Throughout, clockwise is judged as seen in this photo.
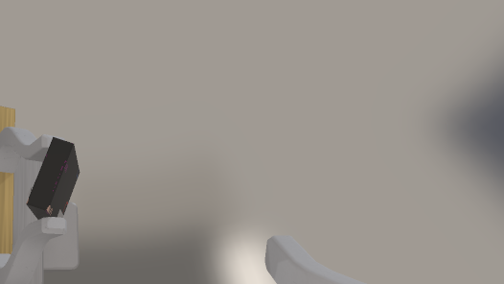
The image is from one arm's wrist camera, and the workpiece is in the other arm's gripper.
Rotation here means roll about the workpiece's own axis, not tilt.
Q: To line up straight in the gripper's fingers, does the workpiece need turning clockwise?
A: no
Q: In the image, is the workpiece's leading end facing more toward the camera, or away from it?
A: toward
